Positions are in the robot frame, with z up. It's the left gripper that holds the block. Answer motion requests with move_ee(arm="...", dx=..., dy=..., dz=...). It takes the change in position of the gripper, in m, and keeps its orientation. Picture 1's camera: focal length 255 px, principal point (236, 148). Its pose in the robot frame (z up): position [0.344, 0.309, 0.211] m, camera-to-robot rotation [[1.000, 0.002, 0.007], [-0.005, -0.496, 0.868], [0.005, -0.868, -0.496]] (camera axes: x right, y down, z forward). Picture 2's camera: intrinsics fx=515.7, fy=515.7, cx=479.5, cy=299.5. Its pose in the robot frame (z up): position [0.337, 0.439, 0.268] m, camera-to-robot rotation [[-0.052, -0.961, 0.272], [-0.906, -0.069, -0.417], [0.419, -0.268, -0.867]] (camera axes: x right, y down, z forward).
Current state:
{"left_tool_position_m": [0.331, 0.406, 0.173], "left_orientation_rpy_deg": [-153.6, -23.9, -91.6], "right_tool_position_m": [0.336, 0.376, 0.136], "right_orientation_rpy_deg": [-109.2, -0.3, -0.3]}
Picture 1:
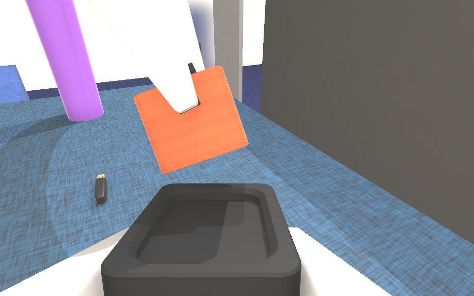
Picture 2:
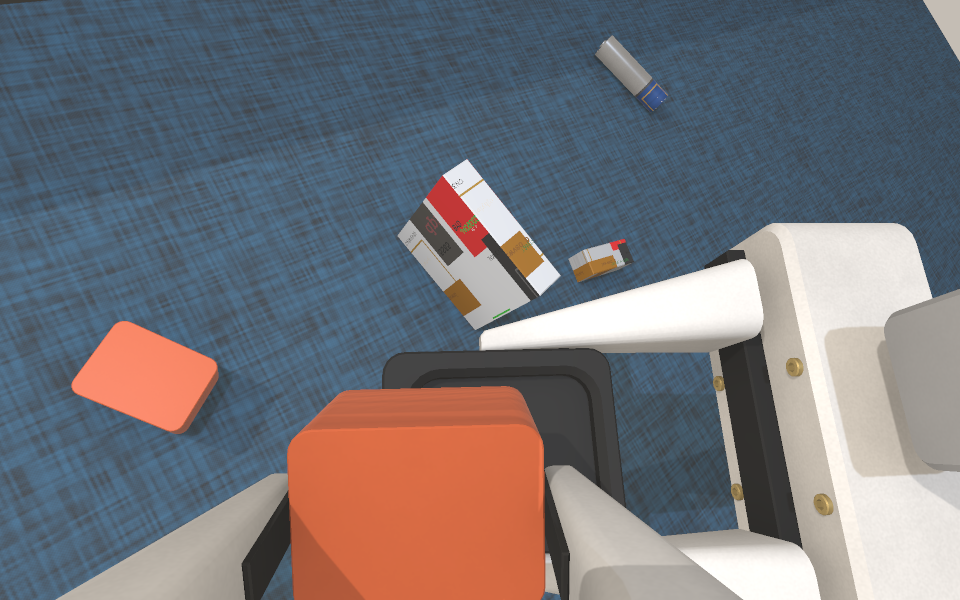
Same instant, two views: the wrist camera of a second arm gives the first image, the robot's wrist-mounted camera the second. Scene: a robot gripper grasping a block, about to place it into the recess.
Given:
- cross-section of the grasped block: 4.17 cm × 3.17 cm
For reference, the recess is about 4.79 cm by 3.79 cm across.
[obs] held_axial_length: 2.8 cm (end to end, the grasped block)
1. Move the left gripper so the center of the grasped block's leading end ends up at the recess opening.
move_ee(arm="left", dx=0.001, dy=-0.025, dz=-0.010)
